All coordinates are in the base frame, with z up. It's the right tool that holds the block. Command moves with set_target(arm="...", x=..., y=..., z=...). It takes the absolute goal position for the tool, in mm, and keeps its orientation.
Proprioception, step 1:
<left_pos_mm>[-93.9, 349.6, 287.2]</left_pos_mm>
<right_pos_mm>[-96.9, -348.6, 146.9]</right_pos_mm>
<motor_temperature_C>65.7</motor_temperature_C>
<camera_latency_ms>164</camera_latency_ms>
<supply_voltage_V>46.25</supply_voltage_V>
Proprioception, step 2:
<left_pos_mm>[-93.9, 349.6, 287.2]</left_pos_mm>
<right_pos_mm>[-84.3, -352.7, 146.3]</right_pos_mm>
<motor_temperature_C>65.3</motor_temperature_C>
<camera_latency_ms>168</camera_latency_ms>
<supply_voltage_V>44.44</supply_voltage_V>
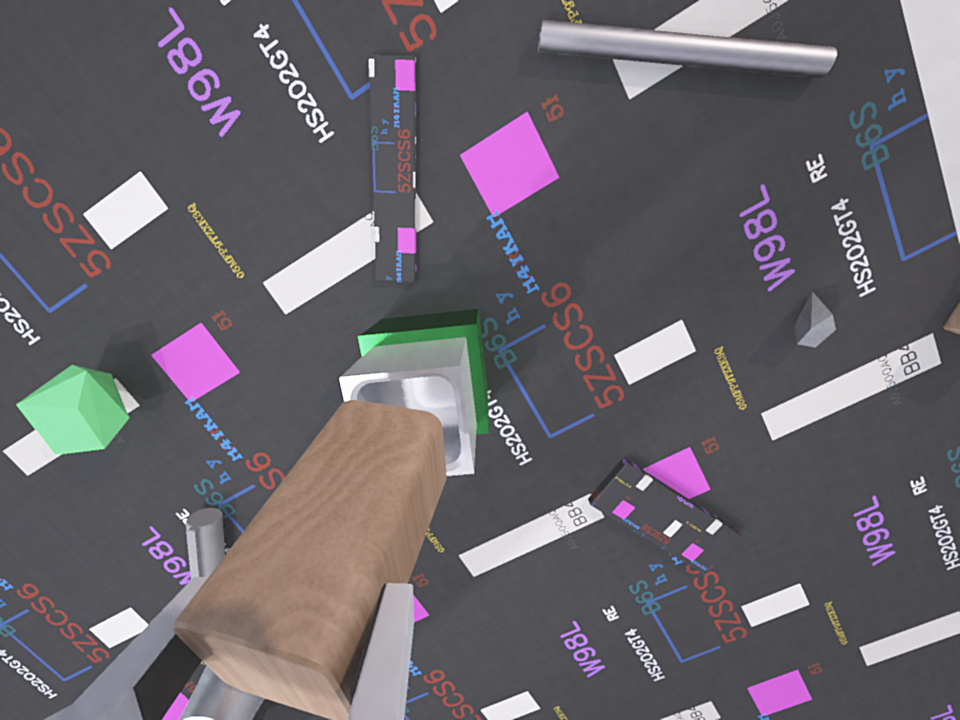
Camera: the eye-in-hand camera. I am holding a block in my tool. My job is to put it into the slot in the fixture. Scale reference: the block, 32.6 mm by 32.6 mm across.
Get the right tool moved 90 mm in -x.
set_target(arm="right", x=-174.3, y=-352.7, z=146.3)
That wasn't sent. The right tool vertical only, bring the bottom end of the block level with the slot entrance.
set_target(arm="right", x=-84.3, y=-352.7, z=129.0)
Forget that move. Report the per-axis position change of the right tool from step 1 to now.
[12.6, -4.1, -0.6]
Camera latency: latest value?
168 ms
